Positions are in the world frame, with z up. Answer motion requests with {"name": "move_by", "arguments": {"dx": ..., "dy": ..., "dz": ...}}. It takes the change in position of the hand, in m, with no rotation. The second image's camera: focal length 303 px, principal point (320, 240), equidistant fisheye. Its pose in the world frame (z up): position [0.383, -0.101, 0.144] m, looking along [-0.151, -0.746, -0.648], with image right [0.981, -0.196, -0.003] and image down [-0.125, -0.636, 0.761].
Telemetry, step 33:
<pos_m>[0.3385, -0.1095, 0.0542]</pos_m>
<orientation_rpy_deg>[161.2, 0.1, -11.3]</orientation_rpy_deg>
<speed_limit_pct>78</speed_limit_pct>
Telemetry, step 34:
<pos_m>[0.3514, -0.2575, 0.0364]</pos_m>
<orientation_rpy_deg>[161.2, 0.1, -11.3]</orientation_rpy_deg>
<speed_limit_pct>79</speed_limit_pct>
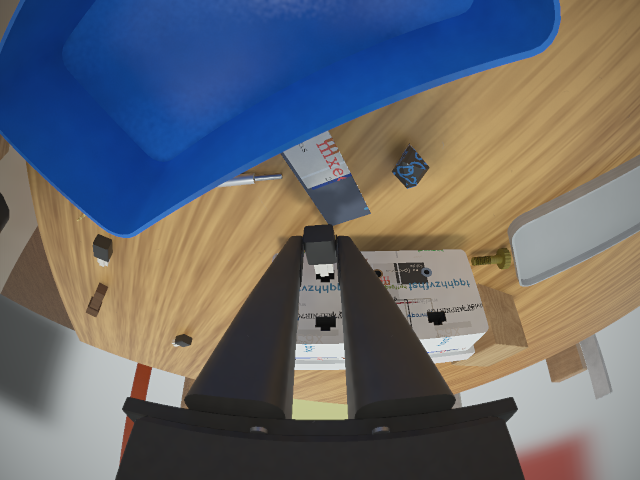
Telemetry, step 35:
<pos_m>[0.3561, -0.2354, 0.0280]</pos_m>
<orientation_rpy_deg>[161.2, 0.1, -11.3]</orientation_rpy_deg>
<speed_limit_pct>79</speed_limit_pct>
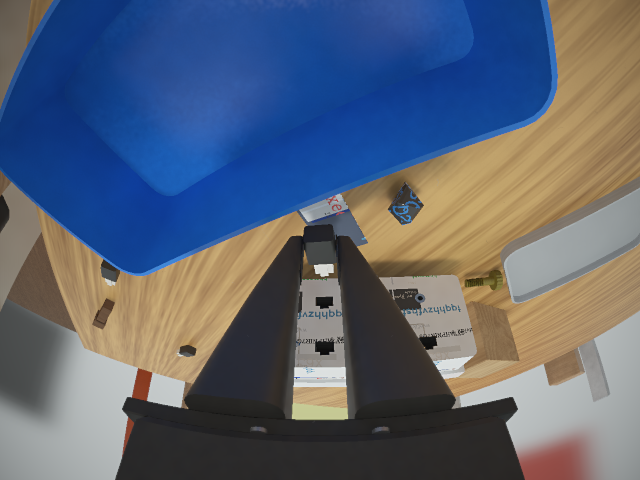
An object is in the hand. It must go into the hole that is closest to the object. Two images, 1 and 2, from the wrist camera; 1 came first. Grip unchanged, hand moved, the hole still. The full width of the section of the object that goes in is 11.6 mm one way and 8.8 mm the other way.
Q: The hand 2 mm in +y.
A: {"name": "move_by", "arguments": {"dx": 0.0000, "dy": 0.0020, "dz": 0.0000}}

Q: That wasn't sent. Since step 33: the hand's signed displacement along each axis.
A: [0.0176, -0.1259, -0.0262]

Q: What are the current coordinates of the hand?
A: [0.3561, -0.2354, 0.0280]
